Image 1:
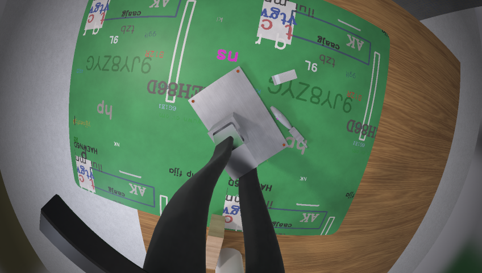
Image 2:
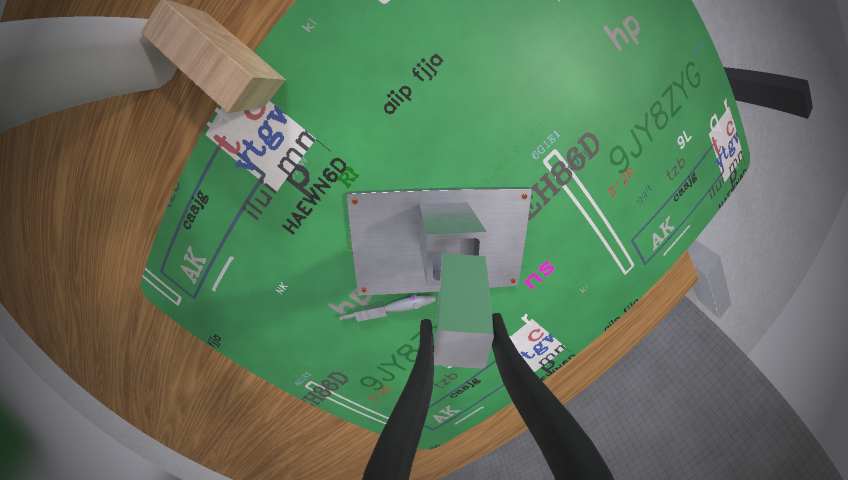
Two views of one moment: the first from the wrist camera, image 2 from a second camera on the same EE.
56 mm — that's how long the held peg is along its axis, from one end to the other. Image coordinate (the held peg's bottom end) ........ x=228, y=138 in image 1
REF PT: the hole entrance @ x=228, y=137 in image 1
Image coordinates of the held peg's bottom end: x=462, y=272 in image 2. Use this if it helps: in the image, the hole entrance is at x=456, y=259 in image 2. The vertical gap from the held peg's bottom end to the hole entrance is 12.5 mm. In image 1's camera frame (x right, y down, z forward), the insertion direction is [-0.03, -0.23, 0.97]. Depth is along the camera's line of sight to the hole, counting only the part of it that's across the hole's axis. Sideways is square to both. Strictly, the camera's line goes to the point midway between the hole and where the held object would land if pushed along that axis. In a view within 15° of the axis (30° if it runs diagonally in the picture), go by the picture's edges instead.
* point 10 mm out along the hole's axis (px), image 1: x=228, y=139
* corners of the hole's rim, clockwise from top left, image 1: x=211, y=134, x=232, y=120, x=245, y=140, x=225, y=153
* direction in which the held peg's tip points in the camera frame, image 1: [-0.21, -0.32, 0.92]
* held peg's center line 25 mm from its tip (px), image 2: x=462, y=302
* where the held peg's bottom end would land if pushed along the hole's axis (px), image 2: x=458, y=261
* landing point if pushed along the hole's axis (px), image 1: x=228, y=136
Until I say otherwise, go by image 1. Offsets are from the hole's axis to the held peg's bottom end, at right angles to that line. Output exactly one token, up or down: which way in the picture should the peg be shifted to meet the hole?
down
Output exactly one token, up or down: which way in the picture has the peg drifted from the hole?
up
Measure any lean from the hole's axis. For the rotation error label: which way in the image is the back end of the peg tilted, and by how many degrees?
Right, 11°
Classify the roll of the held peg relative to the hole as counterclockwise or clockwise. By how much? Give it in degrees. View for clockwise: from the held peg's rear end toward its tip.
2° clockwise
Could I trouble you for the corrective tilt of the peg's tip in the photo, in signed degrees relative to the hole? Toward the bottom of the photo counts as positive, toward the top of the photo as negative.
+6°
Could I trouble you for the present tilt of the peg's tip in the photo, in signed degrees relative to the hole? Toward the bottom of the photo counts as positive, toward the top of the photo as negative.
-6°
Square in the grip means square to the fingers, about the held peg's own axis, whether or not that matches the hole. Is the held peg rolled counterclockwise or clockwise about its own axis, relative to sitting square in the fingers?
clockwise
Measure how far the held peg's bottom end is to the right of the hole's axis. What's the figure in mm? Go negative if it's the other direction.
0.3
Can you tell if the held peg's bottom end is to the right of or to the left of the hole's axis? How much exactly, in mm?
0.3 mm right
